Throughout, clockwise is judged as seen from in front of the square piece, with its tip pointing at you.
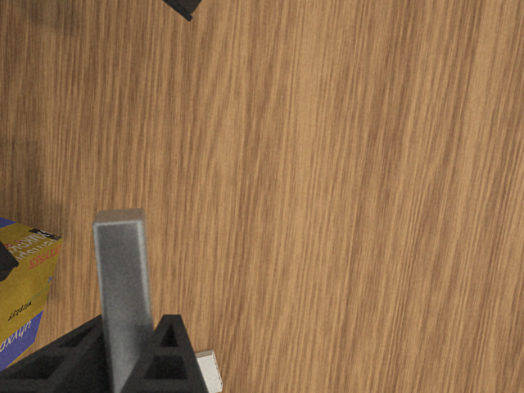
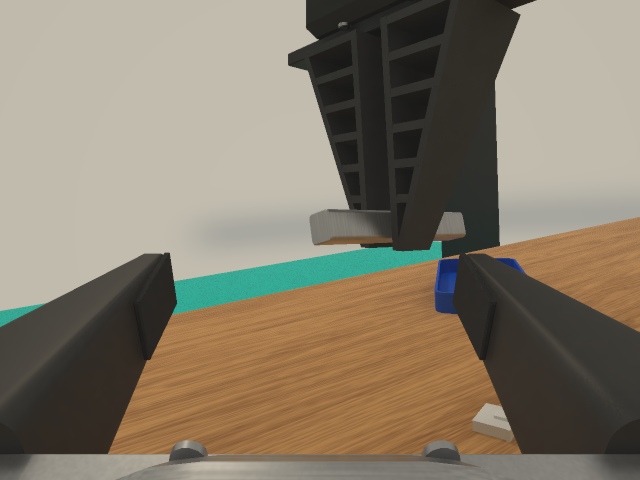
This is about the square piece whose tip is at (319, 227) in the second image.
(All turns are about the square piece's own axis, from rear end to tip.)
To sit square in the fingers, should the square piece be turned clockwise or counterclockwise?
clockwise
